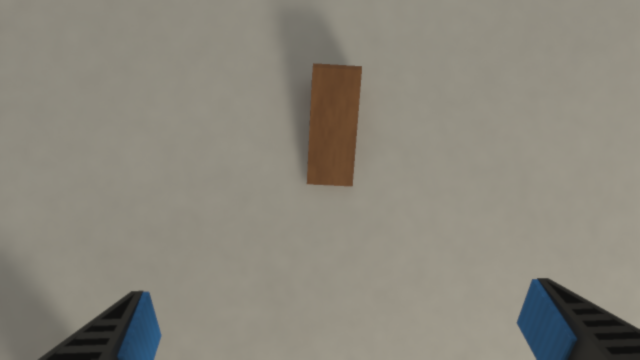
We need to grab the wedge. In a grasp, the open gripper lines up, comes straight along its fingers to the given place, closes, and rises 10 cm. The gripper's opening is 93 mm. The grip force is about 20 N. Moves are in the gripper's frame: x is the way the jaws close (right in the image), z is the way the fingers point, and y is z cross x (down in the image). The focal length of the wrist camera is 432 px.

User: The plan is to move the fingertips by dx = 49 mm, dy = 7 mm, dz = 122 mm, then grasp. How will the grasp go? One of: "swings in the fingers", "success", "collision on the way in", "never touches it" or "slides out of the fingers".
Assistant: collision on the way in

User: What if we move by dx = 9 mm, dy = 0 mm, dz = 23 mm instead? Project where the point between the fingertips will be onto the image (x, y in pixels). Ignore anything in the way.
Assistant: [364, 246]

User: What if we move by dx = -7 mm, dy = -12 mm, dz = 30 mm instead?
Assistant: [312, 201]

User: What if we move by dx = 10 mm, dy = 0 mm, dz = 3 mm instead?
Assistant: [381, 296]
